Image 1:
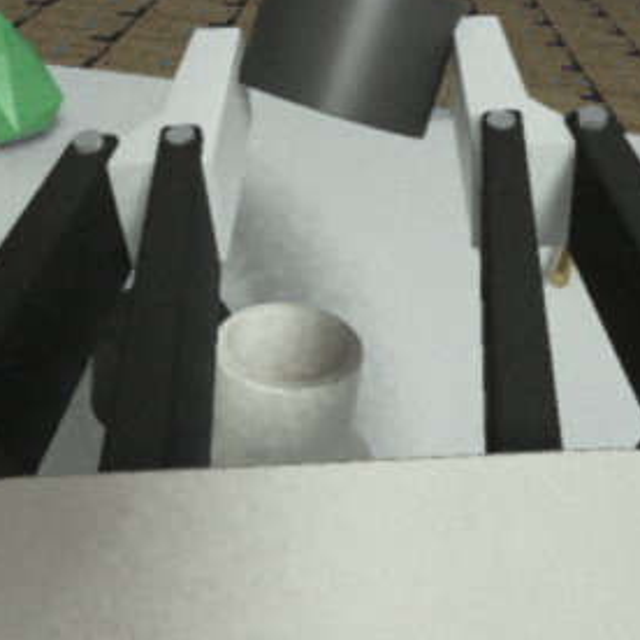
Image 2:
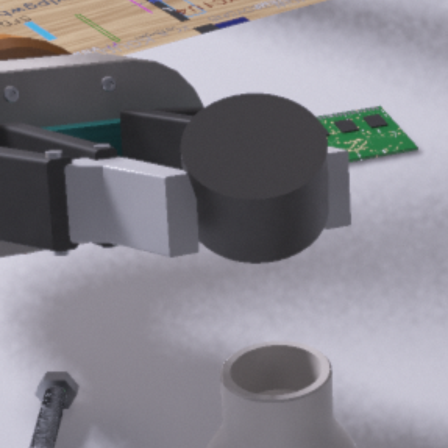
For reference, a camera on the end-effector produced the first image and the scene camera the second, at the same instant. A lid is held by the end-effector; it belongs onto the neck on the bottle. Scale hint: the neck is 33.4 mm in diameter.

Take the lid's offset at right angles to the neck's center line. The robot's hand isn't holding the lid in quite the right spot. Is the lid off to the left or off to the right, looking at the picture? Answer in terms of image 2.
It's off to the left.

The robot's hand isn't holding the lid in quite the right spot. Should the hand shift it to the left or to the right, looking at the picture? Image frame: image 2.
It should shift it to the right.

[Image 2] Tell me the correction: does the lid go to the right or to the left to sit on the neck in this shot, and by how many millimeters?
To the right, 2.9 millimeters

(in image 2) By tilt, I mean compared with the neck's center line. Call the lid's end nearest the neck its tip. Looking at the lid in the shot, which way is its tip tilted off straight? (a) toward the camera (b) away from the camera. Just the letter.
b

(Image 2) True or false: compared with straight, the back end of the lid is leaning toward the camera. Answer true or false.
true
